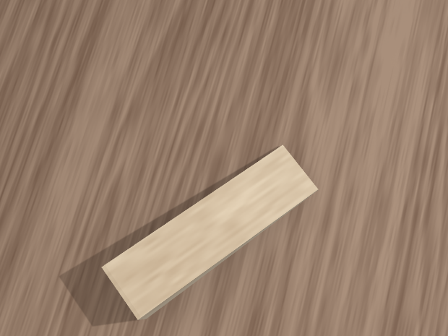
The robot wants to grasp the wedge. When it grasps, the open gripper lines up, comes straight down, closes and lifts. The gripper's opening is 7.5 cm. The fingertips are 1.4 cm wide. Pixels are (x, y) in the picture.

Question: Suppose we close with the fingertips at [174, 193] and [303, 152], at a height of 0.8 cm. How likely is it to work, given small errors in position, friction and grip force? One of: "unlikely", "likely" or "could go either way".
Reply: unlikely
